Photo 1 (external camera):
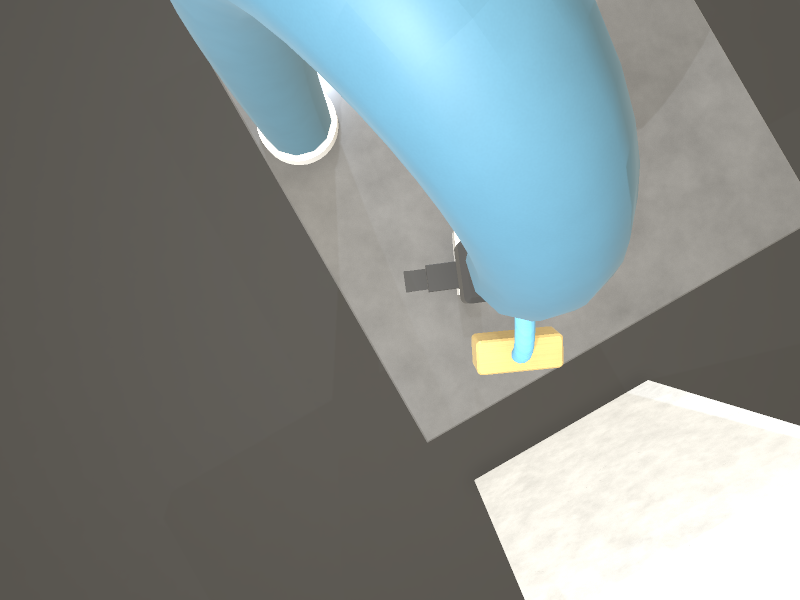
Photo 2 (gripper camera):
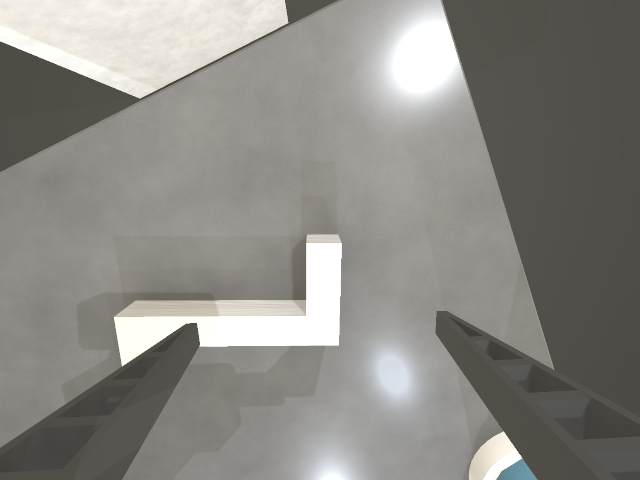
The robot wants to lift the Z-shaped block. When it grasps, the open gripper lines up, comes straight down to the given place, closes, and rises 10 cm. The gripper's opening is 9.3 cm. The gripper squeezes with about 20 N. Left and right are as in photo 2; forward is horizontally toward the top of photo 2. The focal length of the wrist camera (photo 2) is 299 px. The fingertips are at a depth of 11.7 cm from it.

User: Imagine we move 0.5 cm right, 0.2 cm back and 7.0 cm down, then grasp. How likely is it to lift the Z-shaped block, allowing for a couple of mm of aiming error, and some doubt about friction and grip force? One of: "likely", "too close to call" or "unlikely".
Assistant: unlikely

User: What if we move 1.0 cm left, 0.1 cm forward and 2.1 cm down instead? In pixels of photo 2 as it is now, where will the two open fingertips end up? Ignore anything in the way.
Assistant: [194, 307] and [396, 298]

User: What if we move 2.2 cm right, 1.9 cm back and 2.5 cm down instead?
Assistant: [266, 340] and [455, 331]

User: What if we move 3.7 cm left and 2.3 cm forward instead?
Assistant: [89, 277] and [342, 266]

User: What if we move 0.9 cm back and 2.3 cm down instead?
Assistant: [218, 324] and [414, 314]

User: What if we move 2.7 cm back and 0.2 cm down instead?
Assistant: [206, 390] and [428, 378]

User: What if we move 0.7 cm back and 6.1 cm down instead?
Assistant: [237, 288] and [393, 281]

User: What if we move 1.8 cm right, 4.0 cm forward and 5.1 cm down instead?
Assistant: [260, 213] and [436, 205]

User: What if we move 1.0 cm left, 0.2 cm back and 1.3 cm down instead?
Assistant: [186, 323] and [400, 313]
